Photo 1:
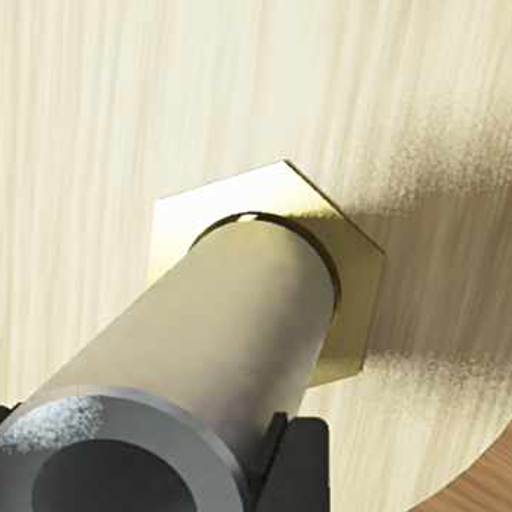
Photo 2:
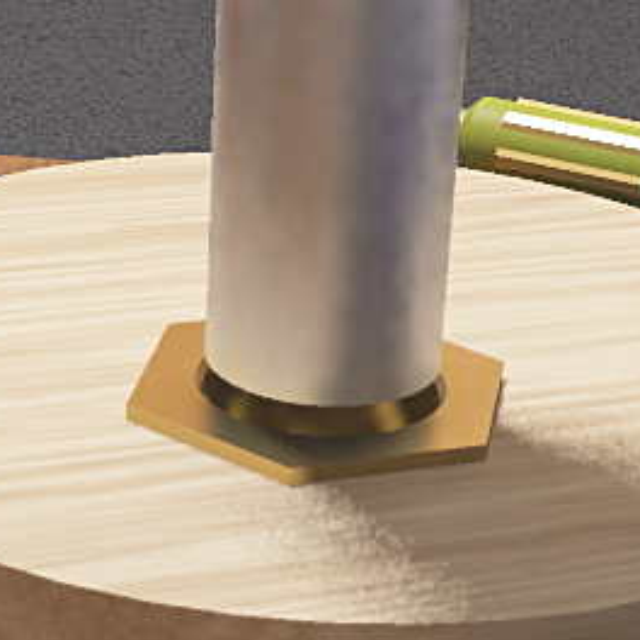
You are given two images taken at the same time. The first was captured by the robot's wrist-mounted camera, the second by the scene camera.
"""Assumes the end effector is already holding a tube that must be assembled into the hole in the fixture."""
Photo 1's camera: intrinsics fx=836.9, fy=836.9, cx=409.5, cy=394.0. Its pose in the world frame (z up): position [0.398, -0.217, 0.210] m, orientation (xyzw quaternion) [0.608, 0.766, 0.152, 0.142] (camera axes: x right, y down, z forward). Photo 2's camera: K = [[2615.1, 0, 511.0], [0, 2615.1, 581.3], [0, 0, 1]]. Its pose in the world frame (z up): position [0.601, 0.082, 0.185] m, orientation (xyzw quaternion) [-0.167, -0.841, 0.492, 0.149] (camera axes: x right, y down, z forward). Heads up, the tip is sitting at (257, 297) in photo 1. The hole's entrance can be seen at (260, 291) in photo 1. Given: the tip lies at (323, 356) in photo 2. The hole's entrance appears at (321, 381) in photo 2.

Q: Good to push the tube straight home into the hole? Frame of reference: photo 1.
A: Yes. It's lined up and straight, so push it straight in.
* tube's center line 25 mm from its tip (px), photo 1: (232, 334)
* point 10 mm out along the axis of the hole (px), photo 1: (251, 305)
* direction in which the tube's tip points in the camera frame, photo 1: [0.03, -0.41, 0.91]
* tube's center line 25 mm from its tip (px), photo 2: (332, 195)
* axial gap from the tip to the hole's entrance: 0.41 cm
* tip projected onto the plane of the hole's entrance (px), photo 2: (321, 381)
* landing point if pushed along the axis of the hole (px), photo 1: (260, 291)
